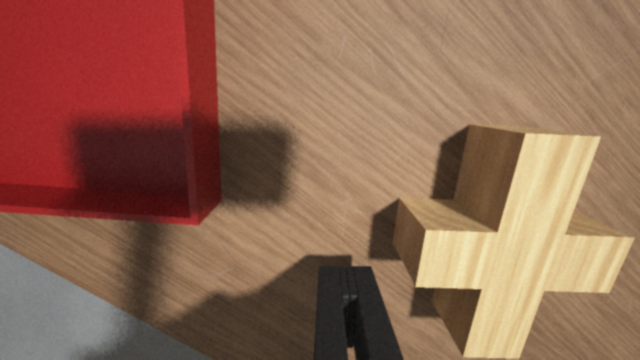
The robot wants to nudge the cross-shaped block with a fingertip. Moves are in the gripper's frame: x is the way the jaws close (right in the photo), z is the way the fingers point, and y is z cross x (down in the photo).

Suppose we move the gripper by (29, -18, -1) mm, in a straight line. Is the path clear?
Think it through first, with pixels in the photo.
Path of the gripper's tip: (344, 291) to (428, 254)
Height above the table: 13 mm to 15 mm
After 13 mm, a finger hits the cross-shaped block at (416, 286).
Answer: No.
